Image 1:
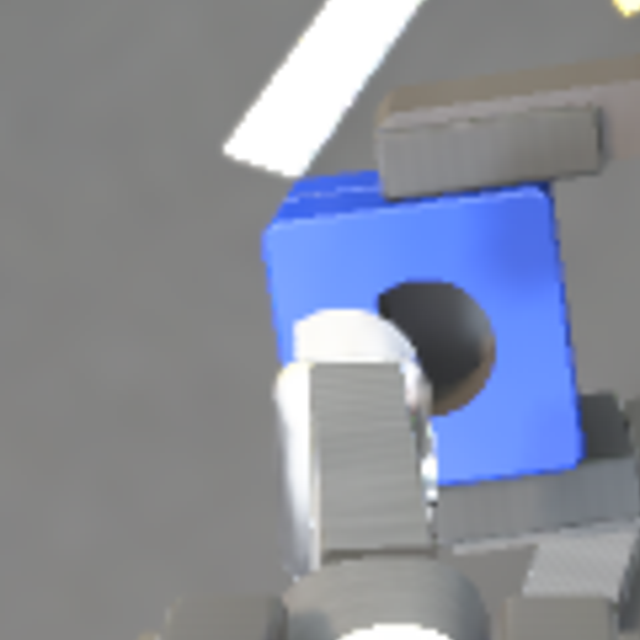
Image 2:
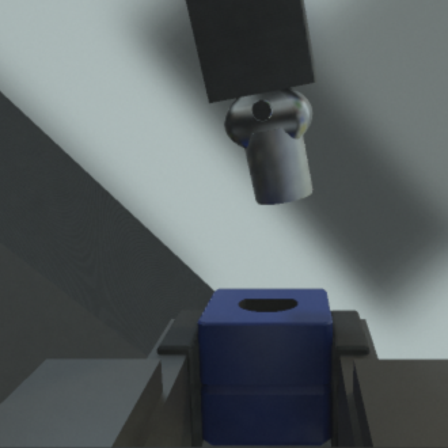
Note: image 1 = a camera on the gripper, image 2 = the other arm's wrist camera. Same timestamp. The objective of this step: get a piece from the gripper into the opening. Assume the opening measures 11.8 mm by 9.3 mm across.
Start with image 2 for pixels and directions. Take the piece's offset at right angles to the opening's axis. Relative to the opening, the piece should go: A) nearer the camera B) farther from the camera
A

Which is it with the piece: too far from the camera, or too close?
Too far from the camera, 4.8 mm.

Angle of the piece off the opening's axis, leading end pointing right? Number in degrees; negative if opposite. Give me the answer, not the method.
11

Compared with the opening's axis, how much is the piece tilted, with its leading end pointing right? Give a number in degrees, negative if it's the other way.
11

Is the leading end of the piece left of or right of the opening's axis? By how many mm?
Right, 3.4 mm

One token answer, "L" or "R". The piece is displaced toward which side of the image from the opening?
R

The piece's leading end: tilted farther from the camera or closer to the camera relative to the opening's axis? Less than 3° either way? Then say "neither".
Farther

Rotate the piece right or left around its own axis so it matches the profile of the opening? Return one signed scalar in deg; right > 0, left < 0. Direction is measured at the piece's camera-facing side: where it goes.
8

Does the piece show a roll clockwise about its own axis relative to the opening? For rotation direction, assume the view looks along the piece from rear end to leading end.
Yes

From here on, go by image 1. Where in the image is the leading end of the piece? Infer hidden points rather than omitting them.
(342, 378)

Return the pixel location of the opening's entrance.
(425, 348)

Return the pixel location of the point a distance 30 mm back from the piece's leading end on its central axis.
(366, 577)

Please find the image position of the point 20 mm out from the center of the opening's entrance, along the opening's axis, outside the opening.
(415, 411)

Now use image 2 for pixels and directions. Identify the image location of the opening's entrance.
(268, 303)

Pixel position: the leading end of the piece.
(284, 197)

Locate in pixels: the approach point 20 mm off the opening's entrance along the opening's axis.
(266, 200)

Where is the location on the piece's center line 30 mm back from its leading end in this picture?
(252, 36)

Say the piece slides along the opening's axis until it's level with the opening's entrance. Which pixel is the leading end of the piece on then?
(285, 296)

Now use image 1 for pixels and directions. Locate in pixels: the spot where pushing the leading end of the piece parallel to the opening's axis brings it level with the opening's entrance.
(360, 318)
